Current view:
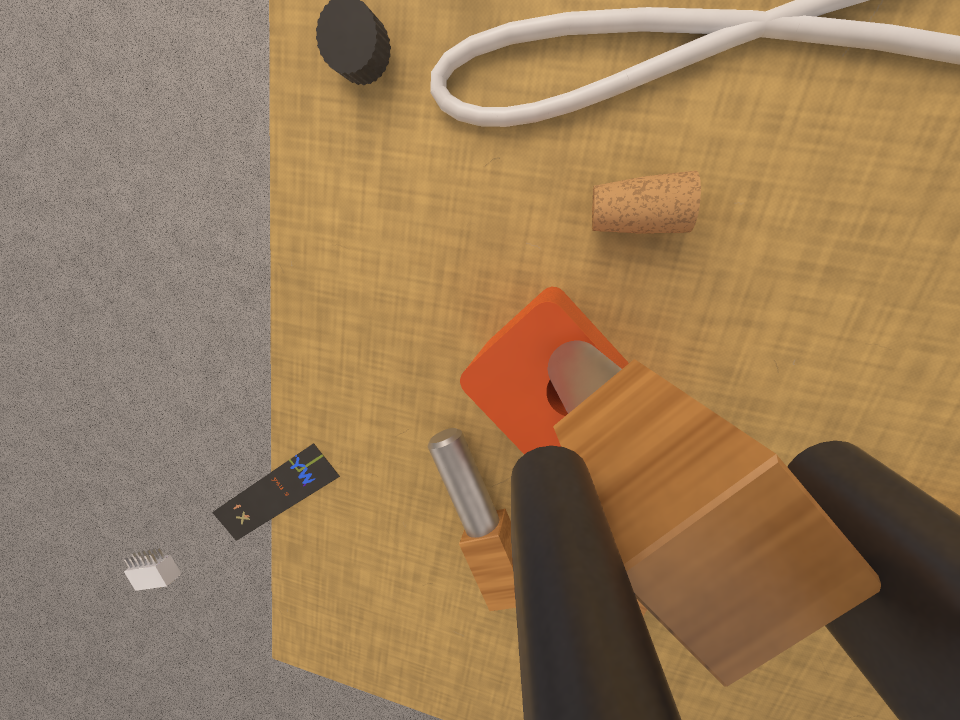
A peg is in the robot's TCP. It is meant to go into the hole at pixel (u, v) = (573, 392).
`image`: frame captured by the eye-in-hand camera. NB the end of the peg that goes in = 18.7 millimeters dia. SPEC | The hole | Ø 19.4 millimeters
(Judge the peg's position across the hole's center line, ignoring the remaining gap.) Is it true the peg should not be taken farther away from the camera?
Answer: No

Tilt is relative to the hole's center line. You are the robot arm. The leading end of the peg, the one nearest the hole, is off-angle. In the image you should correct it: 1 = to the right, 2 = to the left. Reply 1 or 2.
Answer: 1

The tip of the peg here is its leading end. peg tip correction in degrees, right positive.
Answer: 11

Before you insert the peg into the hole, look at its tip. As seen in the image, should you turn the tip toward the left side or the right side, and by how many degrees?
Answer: The right side, 11 degrees

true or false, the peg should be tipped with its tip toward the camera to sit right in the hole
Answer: true
